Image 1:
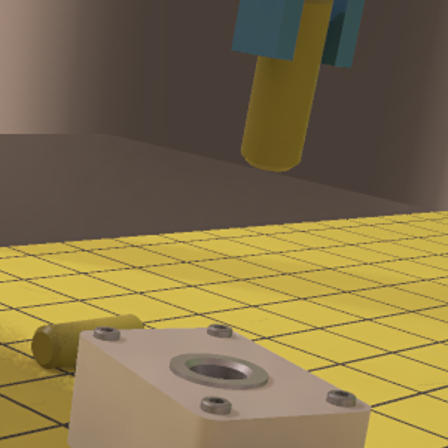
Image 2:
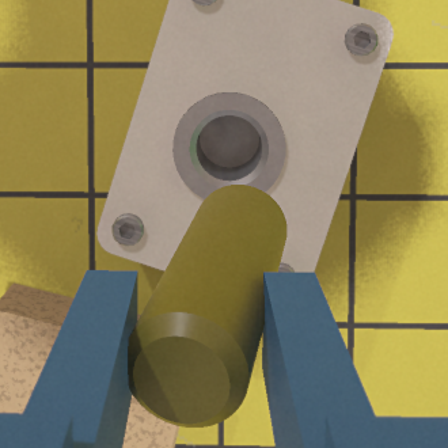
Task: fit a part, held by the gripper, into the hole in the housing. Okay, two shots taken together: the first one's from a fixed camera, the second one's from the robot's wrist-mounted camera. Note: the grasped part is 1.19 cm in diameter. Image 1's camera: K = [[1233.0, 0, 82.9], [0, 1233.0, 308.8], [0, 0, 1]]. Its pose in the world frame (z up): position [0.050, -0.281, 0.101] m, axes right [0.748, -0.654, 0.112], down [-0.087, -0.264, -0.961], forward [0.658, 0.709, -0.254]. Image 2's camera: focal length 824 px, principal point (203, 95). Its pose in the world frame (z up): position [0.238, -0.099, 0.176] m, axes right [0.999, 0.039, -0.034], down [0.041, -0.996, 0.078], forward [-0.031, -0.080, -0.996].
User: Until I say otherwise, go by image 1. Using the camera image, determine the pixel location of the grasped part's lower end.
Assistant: (269, 162)

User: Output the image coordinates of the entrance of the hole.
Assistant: (219, 368)

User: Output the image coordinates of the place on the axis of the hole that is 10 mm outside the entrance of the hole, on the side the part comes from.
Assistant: (225, 322)

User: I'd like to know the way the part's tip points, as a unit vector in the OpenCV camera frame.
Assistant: [-0.11, 0.87, 0.48]

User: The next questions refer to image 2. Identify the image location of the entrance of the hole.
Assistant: (229, 149)

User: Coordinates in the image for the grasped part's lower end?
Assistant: (242, 223)

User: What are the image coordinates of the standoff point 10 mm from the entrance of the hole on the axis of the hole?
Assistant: (228, 157)

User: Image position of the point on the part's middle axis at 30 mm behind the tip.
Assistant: (193, 349)

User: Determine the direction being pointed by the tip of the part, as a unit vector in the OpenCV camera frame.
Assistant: [0.20, -0.25, 0.95]

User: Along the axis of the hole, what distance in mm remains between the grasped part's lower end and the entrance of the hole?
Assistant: 43.9 mm

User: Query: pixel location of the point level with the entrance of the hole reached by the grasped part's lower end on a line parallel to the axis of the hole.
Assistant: (239, 167)

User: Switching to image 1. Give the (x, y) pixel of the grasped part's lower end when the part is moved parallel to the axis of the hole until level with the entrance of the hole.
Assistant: (237, 371)

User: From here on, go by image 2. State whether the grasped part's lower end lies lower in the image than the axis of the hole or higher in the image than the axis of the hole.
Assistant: lower

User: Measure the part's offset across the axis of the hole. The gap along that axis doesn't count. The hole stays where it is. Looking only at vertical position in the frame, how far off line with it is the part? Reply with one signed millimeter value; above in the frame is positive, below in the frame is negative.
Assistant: -3.3 mm

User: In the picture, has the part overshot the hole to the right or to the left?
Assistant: It has overshot to the right.

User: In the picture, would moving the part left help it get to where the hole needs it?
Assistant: Yes

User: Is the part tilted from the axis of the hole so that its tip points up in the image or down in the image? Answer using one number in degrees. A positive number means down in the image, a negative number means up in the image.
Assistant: -10

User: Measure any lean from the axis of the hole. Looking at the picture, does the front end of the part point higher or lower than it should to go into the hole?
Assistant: higher

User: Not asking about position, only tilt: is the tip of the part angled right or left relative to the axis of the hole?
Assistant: right
